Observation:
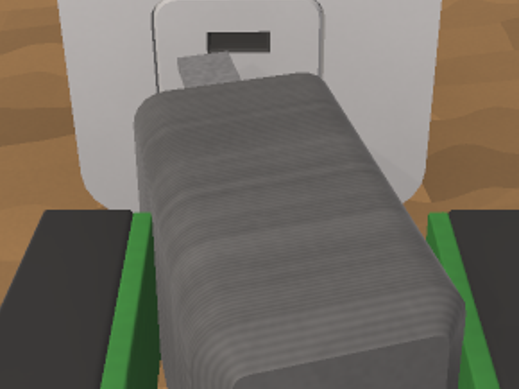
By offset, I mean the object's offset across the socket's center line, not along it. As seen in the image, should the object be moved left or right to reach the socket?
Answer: Right

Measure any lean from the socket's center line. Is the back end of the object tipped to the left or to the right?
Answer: right

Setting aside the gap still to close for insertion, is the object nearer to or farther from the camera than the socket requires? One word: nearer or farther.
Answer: farther

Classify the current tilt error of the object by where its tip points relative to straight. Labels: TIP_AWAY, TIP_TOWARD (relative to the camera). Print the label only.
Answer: TIP_AWAY

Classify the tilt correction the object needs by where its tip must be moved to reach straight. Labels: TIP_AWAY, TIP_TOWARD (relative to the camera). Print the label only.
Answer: TIP_TOWARD
